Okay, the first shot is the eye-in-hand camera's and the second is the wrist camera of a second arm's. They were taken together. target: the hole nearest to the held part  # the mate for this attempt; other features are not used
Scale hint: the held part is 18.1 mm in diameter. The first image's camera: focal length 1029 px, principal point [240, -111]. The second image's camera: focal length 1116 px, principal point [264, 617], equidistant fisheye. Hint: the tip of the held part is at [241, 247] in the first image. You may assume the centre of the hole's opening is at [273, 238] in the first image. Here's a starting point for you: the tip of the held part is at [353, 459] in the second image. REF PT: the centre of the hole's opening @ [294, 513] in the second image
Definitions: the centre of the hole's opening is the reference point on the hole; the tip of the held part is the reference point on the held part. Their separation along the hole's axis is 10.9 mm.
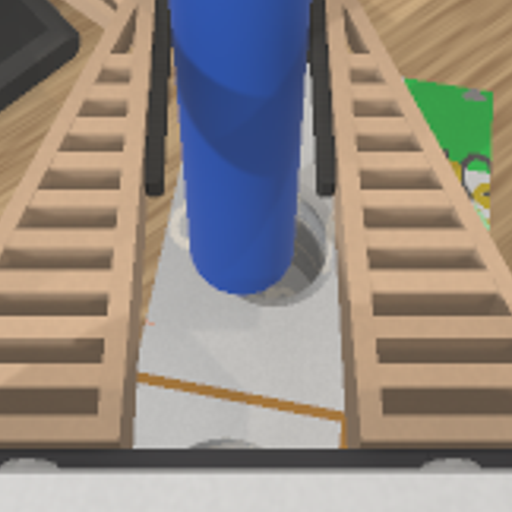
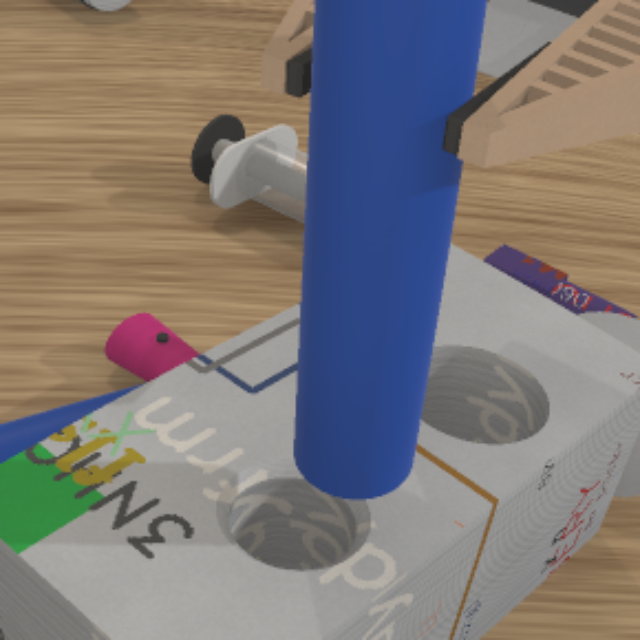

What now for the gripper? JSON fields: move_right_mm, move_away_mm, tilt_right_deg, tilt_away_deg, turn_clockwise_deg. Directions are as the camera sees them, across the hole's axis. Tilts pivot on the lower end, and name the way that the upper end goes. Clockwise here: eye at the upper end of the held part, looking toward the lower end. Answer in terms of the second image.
{"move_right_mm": -7.6, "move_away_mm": -2.4, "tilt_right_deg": 3, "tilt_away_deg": 7, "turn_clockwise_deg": 0}
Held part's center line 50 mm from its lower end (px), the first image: [240, 78]
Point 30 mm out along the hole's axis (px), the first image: [277, 174]
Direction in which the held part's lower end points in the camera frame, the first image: [0.00, 0.72, 0.70]
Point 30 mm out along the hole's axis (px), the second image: [316, 360]
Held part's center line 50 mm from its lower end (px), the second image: [382, 183]
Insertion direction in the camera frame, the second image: [-0.08, 0.64, 0.77]
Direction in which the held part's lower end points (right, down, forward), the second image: [-0.01, 0.55, 0.84]
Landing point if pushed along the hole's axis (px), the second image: [343, 510]
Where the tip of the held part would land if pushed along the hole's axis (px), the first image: [241, 268]

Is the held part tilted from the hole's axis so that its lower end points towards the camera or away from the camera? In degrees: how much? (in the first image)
Towards, 7°

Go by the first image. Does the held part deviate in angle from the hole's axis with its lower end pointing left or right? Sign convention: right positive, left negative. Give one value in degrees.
+1
